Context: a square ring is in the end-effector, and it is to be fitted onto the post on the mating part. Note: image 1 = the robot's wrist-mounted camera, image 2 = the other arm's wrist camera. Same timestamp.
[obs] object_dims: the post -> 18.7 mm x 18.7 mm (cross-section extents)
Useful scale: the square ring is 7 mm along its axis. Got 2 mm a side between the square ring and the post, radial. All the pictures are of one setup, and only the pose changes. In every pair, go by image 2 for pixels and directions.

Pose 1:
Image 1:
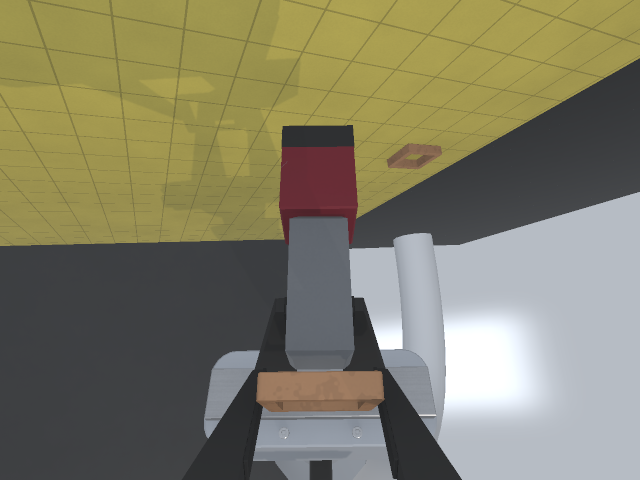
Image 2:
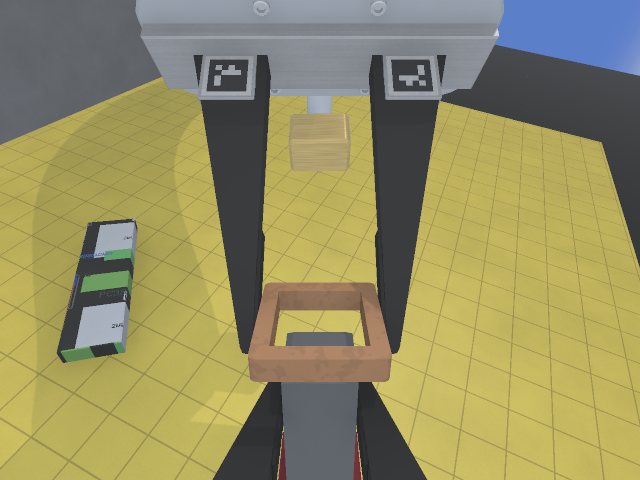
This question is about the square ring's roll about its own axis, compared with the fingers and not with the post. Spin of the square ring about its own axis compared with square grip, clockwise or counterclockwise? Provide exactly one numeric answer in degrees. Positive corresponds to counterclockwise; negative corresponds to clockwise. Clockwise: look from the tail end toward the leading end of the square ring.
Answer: 0
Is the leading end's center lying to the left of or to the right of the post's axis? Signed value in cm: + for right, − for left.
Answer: 0.00
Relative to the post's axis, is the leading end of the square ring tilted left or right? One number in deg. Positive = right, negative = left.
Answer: 0
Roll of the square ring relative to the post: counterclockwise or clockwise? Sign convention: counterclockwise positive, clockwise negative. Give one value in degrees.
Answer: 0

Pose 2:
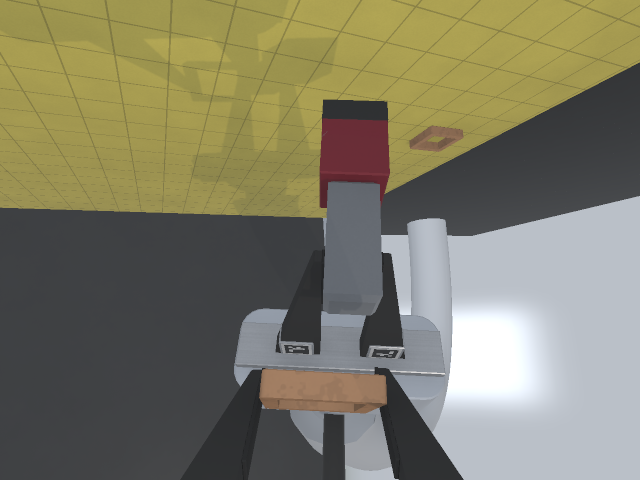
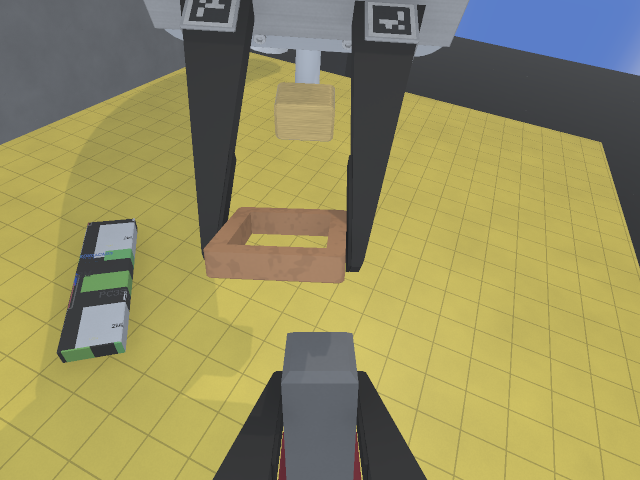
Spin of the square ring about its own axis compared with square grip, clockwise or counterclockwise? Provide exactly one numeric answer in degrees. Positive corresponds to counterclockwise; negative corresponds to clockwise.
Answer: -4
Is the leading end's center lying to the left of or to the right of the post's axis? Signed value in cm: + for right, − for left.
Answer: -0.85
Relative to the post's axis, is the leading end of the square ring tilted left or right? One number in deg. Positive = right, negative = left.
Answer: -1
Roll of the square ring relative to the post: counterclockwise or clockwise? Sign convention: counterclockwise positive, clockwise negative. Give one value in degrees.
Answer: -4

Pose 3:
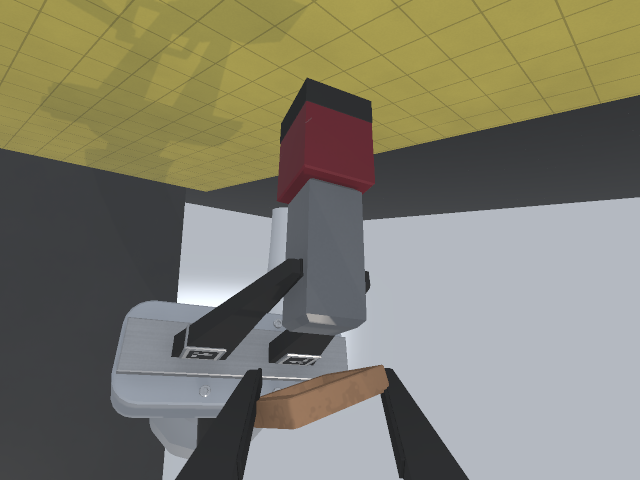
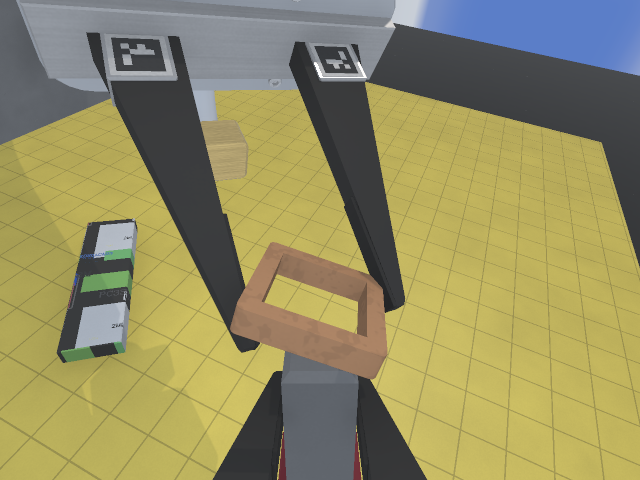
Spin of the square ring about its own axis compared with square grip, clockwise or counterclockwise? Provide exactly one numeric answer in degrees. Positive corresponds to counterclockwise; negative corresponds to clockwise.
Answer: -33
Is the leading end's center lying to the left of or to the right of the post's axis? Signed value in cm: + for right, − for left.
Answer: -0.19
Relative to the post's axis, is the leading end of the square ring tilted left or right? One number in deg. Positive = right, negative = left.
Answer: -18
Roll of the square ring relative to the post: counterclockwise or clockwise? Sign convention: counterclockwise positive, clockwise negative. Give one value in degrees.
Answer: -7

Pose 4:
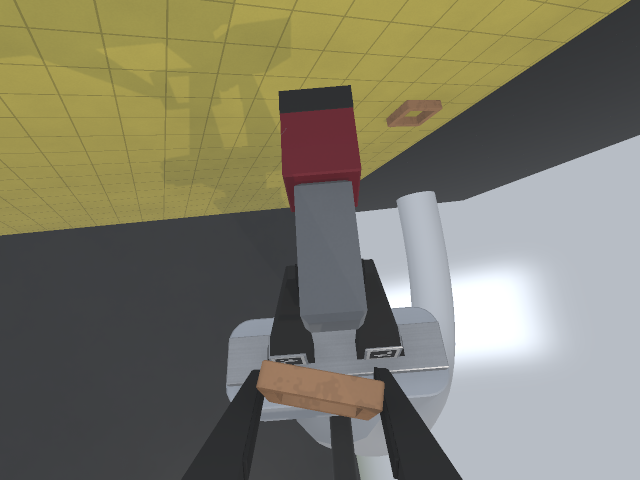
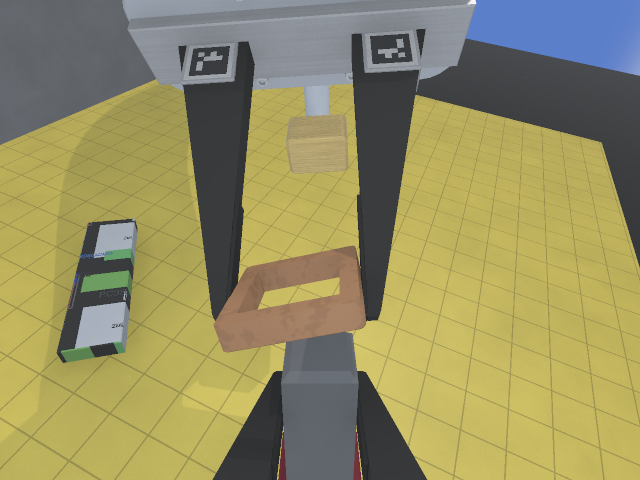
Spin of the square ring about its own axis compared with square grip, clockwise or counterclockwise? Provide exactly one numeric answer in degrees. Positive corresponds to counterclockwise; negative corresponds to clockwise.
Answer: 0
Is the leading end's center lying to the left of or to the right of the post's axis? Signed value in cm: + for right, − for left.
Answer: -0.48
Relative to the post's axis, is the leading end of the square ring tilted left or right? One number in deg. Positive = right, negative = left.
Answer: +13
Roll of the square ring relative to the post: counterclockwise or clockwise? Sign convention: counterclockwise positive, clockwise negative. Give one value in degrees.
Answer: -3
